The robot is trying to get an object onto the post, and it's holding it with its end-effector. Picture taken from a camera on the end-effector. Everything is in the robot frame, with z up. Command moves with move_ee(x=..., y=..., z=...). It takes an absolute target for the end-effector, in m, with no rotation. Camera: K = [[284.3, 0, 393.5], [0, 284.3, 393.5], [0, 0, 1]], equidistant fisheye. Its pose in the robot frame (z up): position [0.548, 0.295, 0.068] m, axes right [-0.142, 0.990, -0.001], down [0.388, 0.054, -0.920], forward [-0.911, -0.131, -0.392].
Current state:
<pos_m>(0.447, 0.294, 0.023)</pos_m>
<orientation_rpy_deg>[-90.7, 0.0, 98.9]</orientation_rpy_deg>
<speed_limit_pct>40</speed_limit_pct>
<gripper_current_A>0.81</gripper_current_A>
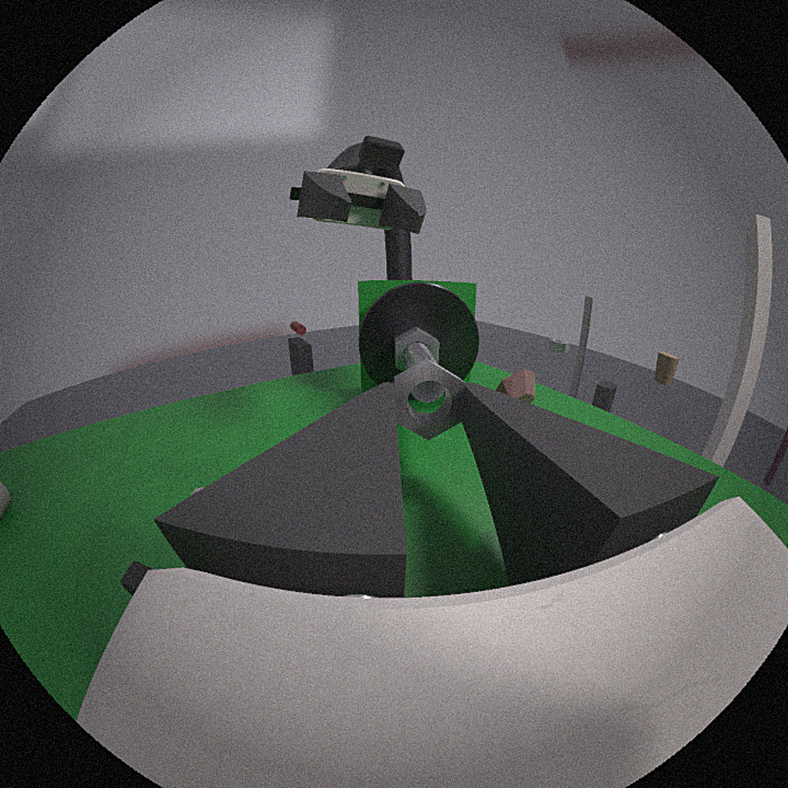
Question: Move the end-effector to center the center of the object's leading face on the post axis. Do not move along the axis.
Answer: move_ee(x=0.447, y=0.295, z=0.025)
